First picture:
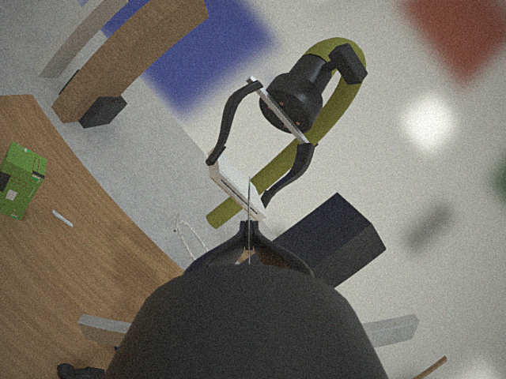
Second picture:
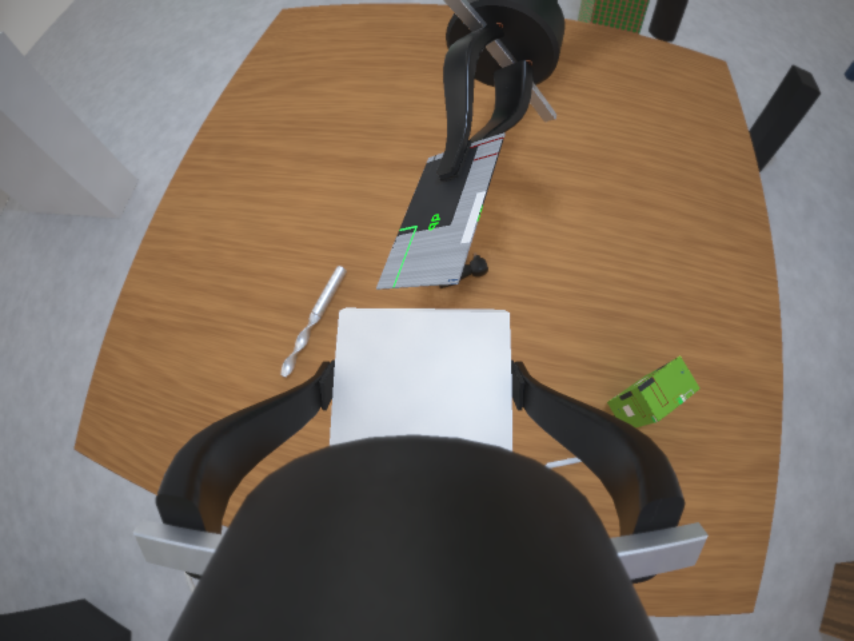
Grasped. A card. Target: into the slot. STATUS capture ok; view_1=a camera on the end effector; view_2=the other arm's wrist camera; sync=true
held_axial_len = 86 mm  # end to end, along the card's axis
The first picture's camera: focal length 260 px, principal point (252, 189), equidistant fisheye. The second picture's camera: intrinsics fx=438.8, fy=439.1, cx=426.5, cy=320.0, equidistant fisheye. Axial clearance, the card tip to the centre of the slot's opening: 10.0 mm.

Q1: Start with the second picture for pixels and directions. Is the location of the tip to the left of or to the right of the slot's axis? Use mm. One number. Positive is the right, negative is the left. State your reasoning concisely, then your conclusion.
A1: Tip at (412, 286), slot at (426, 311)
Gap along the axis ≈ 10.0 mm
Pushed straight in, it lands at (412, 307)
Its miss has a component of 14.6 px to the left
Scale that way ≈ 2.23 px/mm
Offset = 14.6 / 2.23 = 6.5 mm
Answer: -6.5
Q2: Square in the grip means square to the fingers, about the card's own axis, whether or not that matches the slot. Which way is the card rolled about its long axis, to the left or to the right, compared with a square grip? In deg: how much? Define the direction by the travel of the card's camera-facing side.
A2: 0°
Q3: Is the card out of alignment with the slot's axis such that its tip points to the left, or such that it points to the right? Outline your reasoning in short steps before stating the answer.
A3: Tip at (412, 286)
50 mm back along its center line: (445, 198)
If it were straight, that would be at (416, 195)
The difference has a component of 28.5 px to the right
At about 2.01 px/mm, that's 28.5 / 2.01 = 14.2 mm
Its tail end leans asin(14.2 / 50) = 16° that way, so its tip points to the left
Answer: left
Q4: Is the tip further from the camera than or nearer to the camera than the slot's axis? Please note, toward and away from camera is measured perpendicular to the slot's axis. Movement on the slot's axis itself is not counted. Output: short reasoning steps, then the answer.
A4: The second picture: tip at (412, 286), slot at (426, 311)
The first picture: tip at (249, 203), slot at (239, 198)
Let g be the gap along the axis, d the offset away from the second picture's camera, and s the offset to the right in the second picture
s ≈ -6.6 mm
In the second picture it looks 11.2 mm out along the axis: 0.94 g - 0.34 d - 0.01 s = 11.2
In the first picture it looks 7.6 mm across the axis (right is positive): -0.87 d - 0.5 s = 7.6
Solving: g = 10.1 mm, d = -4.9 mm
Answer: nearer
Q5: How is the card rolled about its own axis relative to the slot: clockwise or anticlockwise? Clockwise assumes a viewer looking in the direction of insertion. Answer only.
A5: clockwise
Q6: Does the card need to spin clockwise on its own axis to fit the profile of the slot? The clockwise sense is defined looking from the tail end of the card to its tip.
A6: no
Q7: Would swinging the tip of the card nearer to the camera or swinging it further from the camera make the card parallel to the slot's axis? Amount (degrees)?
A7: 2° nearer
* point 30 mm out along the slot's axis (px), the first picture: (244, 213)
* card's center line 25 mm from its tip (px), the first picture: (249, 211)
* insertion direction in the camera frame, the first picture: [-0.19, -0.44, 0.88]
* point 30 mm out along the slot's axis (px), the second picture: (428, 253)
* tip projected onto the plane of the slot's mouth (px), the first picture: (248, 198)
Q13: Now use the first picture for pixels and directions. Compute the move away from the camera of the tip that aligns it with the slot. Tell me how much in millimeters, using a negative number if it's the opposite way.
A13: -3.4
